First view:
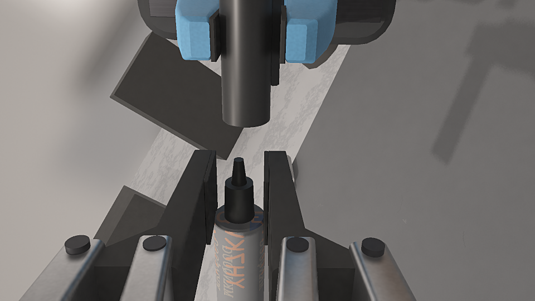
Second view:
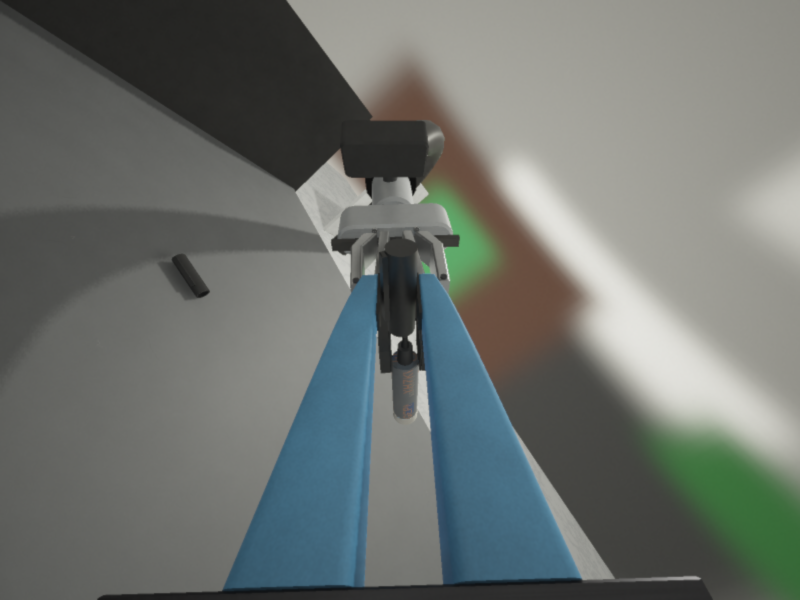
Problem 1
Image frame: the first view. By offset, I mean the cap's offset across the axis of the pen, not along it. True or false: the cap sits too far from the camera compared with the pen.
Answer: True

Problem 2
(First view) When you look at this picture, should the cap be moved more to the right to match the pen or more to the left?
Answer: left

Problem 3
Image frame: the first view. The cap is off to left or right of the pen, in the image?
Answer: Right
